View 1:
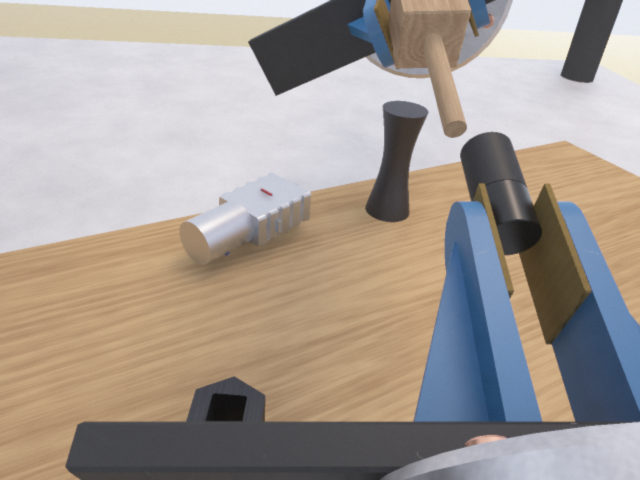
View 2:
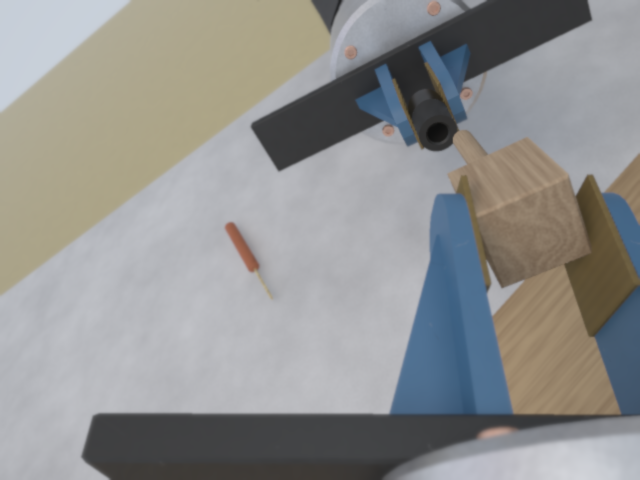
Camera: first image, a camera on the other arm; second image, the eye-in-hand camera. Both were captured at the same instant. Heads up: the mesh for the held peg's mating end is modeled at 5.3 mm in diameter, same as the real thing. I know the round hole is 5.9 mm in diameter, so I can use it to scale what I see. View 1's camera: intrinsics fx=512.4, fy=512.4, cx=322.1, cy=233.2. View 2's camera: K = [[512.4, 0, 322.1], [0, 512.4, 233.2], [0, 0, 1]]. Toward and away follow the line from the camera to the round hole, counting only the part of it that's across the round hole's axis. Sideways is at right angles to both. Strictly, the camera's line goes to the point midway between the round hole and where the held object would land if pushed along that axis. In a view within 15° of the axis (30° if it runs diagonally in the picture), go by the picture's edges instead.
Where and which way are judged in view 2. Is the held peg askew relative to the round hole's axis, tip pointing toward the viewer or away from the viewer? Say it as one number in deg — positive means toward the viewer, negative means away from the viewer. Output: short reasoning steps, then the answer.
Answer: If it were straight, the held peg would be seen about 26° from end-on
It's seen about 23° from end-on
Its rear end leans 26 - 23 = 3° toward the viewer, so its tip points away from the viewer
Answer: -3
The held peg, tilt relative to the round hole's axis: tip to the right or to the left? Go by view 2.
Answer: left
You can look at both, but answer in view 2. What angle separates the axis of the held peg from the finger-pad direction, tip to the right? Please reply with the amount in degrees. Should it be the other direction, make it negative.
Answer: -1
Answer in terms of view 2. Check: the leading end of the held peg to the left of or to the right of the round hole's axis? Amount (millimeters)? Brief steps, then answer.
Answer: Tip at [462, 139], round hole at [438, 133]
Gap along the axis ≈ 8.2 mm
Pushed straight in, it lands at [456, 128]
Its miss has a component of 18.6 px to the right
Scale that way ≈ 3.7 px/mm
Offset = 18.6 / 3.7 = 5.0 mm
Answer: 5.0 mm right
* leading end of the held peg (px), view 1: [455, 129]
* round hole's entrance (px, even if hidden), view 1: [485, 151]
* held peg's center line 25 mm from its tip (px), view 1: [437, 60]
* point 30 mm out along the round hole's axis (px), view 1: [462, 70]
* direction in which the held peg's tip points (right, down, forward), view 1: [0.04, 0.82, -0.58]
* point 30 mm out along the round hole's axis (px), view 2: [461, 181]
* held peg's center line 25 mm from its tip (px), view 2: [488, 174]
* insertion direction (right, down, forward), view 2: [0.01, -0.54, 0.84]
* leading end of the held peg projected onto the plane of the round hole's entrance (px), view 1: [461, 154]
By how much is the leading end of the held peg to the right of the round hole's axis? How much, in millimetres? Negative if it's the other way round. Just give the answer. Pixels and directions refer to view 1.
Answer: -5.0
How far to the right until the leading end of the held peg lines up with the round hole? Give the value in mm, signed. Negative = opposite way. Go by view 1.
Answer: 5.0
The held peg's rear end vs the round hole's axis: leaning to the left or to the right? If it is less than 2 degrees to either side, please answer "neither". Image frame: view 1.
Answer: neither
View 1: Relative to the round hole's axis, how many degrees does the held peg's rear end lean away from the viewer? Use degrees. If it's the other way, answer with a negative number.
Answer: -4
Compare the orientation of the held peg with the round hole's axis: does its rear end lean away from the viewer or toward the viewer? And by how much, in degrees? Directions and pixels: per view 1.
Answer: 4 degrees toward
